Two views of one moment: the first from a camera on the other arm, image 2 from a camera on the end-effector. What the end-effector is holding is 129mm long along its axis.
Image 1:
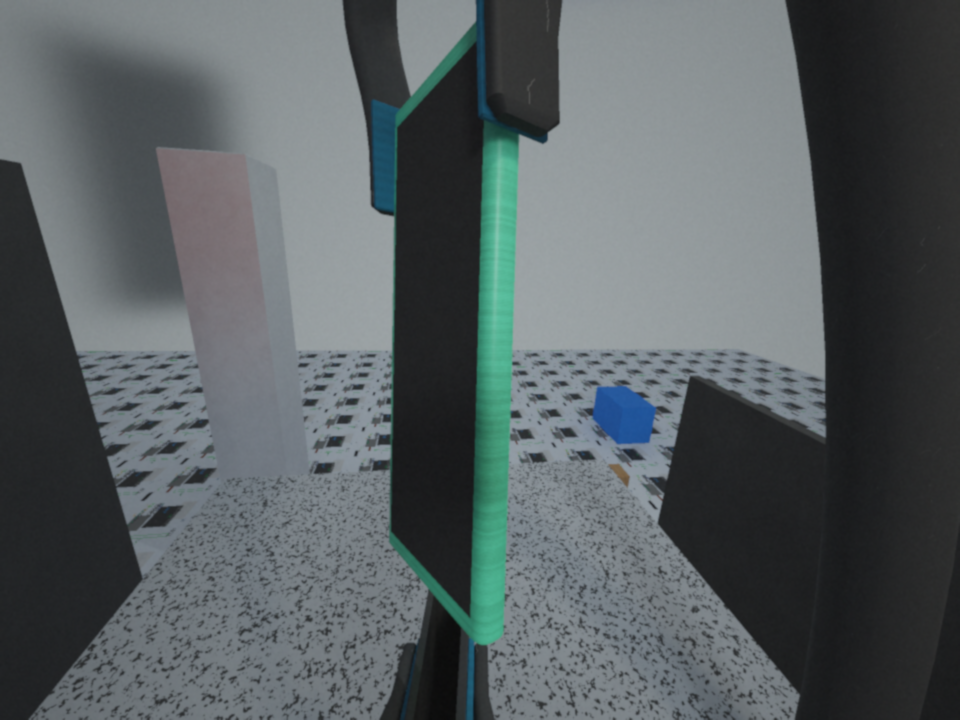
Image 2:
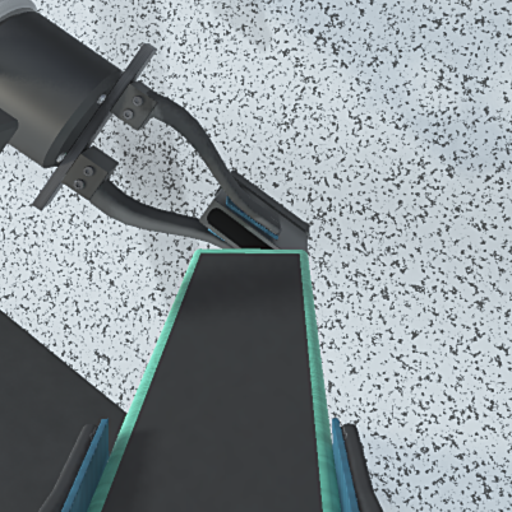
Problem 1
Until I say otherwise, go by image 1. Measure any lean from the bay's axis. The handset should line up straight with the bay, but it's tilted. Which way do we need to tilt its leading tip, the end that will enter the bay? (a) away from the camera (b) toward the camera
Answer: a
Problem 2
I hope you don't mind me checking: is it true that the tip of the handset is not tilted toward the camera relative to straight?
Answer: No
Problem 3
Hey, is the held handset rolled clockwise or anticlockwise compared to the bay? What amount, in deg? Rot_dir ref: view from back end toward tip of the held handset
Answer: 36° anticlockwise
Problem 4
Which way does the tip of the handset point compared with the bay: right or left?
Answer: Left
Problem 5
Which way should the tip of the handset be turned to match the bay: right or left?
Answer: Right
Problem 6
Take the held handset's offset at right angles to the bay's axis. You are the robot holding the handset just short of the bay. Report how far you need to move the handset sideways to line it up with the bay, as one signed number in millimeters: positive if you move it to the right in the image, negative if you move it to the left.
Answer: +1.6 mm
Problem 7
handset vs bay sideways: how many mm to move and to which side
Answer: 1.6 mm, right
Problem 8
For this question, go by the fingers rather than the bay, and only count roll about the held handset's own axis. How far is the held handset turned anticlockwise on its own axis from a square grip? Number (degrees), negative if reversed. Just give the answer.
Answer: 0
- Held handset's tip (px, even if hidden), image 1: (436, 580)
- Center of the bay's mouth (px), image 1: (443, 643)
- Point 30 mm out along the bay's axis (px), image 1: (441, 539)
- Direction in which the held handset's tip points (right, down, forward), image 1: [-0.03, 1.00, 0.05]
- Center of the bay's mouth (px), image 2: (252, 245)
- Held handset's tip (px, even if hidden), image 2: (250, 256)
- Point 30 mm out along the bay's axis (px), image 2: (245, 270)
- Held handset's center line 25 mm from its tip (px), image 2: (246, 285)
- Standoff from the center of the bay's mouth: 18.4 mm
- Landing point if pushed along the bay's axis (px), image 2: (254, 242)
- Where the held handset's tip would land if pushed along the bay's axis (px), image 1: (437, 642)
